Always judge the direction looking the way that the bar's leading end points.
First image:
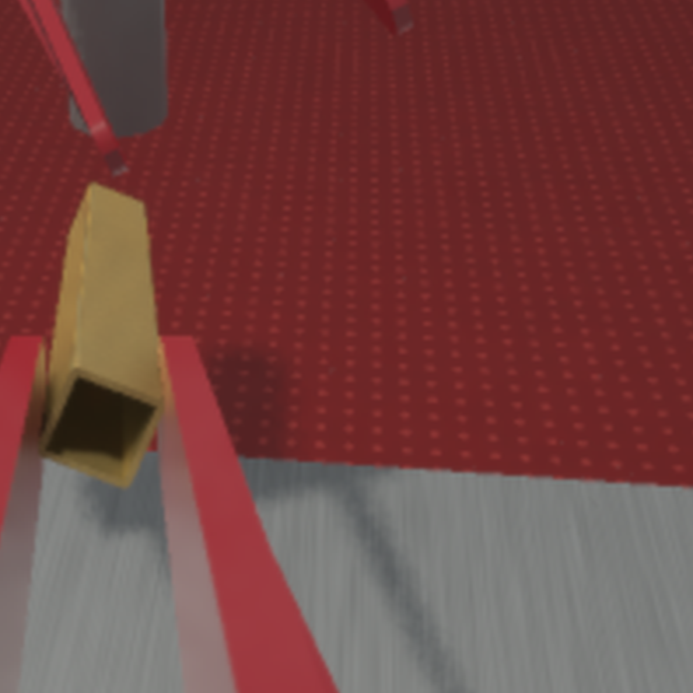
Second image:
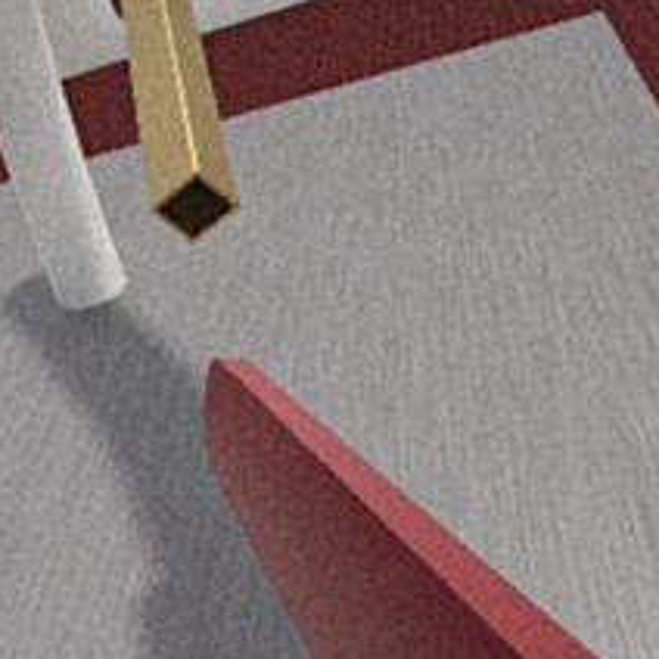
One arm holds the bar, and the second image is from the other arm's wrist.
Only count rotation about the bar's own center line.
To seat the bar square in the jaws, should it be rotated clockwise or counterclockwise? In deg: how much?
counterclockwise, 22°
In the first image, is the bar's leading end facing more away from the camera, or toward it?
away
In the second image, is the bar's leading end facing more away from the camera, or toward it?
toward
